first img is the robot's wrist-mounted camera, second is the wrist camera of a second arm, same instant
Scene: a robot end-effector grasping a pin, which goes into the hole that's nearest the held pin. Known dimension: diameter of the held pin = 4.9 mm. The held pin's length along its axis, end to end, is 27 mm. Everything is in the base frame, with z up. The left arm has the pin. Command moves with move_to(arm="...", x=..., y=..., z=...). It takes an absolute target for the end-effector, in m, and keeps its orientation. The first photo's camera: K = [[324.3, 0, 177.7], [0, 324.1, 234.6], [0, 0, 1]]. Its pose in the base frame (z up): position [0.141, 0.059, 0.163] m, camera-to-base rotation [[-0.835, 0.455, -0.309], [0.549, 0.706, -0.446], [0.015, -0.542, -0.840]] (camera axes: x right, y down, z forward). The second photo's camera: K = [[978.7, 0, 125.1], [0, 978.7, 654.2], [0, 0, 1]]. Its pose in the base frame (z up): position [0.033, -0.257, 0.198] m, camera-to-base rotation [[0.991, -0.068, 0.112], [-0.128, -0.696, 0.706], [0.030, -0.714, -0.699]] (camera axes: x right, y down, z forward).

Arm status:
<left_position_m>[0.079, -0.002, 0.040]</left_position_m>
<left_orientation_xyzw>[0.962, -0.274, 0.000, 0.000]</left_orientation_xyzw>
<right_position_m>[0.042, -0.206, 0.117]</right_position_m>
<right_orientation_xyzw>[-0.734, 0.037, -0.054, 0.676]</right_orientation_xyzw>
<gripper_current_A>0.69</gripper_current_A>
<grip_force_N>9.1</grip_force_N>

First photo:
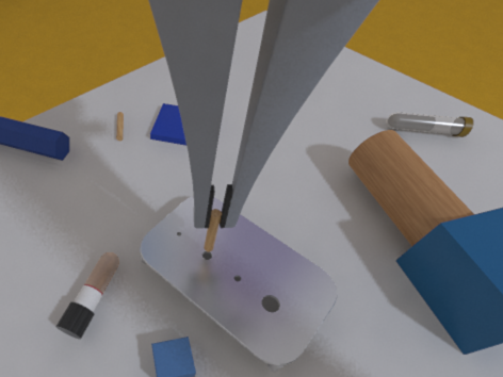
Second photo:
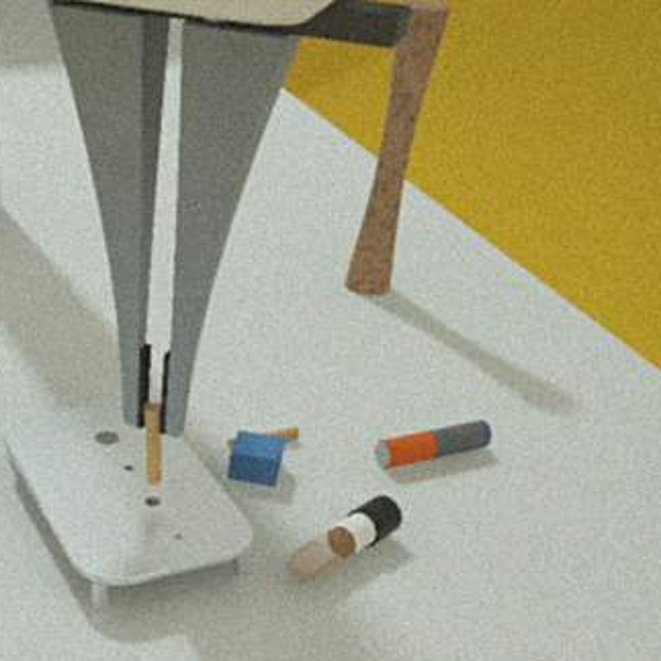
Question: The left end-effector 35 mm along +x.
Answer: move_to(arm="left", x=0.114, y=-0.002, z=0.040)
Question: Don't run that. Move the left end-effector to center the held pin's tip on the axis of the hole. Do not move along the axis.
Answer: move_to(arm="left", x=0.079, y=-0.002, z=0.040)
